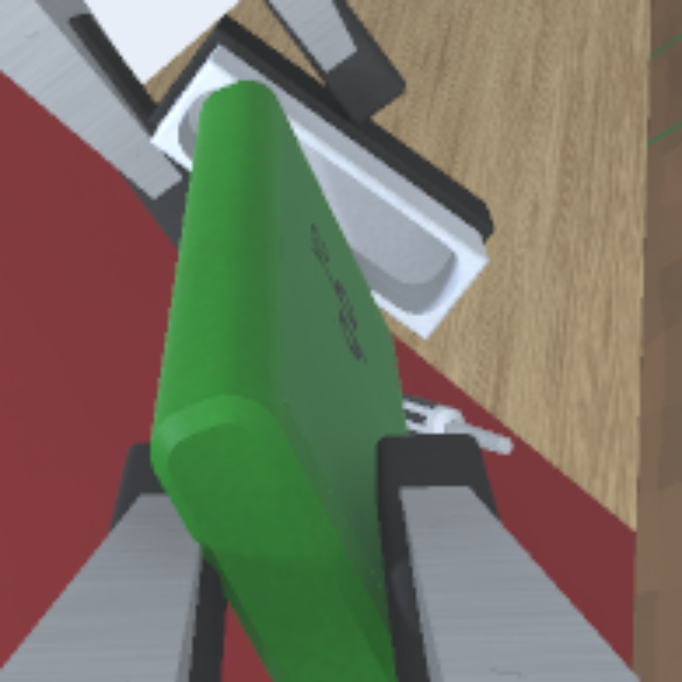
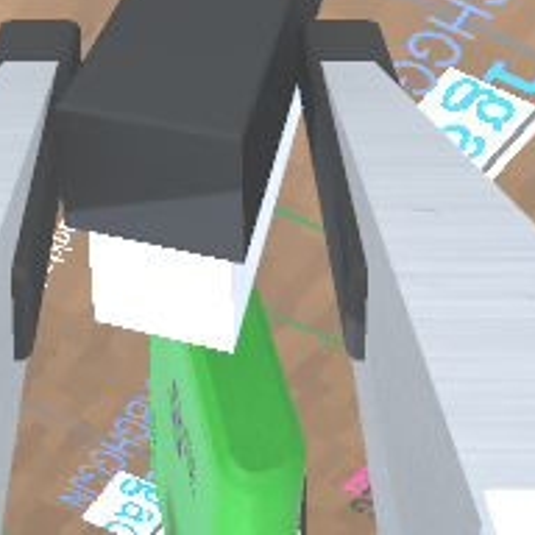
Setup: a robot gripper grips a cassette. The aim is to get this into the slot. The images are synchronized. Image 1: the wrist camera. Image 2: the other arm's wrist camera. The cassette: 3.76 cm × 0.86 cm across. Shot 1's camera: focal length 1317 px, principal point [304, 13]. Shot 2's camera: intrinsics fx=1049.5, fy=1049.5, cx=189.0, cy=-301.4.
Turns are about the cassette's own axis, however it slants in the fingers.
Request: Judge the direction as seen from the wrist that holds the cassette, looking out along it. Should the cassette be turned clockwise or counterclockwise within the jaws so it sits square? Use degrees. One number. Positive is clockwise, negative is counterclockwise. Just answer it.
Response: +23
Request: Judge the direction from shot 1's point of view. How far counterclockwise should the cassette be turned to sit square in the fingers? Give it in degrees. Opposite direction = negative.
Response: -23
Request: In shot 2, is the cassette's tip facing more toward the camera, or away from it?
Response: toward
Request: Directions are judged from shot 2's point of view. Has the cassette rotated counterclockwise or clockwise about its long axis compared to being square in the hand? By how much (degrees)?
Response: clockwise, 23 degrees
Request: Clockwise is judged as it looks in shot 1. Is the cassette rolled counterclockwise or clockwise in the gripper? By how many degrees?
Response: counterclockwise, 23 degrees
